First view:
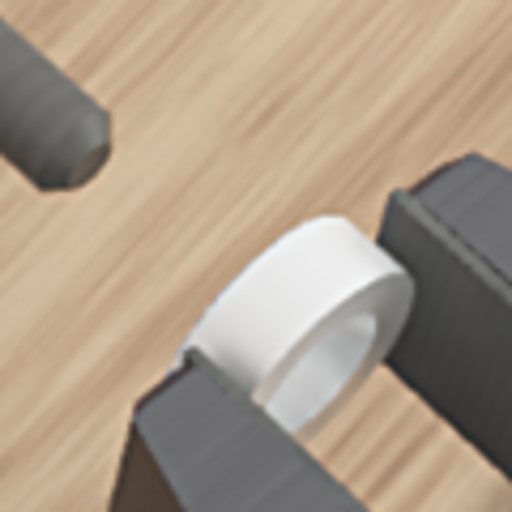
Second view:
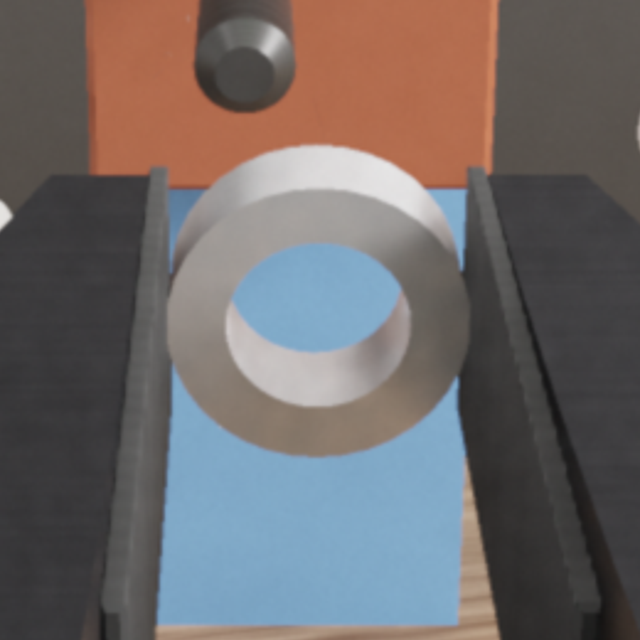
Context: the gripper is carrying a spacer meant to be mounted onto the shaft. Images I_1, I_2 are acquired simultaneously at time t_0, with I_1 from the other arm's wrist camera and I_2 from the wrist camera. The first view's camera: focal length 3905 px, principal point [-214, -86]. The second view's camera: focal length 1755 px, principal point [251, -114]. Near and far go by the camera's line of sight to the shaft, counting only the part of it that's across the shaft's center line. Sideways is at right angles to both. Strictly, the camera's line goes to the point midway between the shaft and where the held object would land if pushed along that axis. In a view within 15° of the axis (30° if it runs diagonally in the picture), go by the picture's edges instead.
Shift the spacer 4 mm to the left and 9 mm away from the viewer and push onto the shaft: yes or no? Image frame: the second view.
No. That move goes the wrong way. Move the spacer 4 mm to the left and 9 mm toward the viewer. Then guide it straight on.
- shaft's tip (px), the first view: [90, 166]
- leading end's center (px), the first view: [253, 320]
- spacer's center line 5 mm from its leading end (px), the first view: [308, 369]
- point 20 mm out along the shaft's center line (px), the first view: [314, 367]
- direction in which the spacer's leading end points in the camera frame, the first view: [-0.66, -0.60, 0.45]
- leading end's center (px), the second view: [314, 275]
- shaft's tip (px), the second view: [244, 74]
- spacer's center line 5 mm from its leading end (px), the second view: [317, 318]
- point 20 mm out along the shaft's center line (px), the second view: [243, 214]
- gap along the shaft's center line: 12 mm
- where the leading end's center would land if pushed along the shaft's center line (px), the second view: [308, 188]
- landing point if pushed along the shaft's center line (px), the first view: [125, 205]
